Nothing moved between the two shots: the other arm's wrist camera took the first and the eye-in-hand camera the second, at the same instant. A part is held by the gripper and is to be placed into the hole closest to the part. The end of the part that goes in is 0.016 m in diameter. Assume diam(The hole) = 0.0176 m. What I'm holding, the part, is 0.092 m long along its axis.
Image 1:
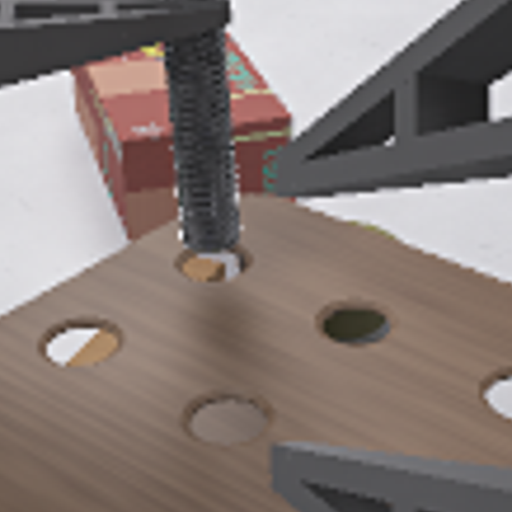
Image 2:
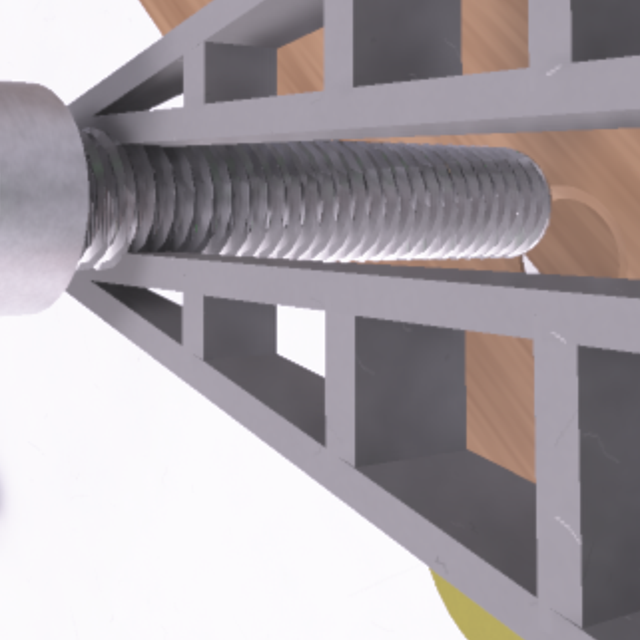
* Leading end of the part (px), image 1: [211, 239]
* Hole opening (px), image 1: [213, 261]
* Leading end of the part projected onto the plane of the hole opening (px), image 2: [562, 199]
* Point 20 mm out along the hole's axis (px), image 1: [210, 197]

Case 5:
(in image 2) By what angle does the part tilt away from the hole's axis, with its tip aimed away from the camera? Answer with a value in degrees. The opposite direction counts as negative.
+2

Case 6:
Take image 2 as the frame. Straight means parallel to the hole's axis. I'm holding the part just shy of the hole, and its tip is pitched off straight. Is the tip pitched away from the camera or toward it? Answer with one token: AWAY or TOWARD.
AWAY
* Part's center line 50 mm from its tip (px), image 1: [196, 66]
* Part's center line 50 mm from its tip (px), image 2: [239, 199]
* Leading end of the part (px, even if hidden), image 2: [508, 202]
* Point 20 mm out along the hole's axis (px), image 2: [469, 266]
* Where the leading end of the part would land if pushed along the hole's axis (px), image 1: [213, 277]
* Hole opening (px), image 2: [562, 258]
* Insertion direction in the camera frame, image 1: [0.01, 0.87, 0.49]

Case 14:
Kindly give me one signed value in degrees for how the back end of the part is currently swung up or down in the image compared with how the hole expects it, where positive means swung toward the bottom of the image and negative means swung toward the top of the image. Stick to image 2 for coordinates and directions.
-2°

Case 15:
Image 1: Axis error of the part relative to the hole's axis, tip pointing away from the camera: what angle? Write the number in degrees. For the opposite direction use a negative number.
+2
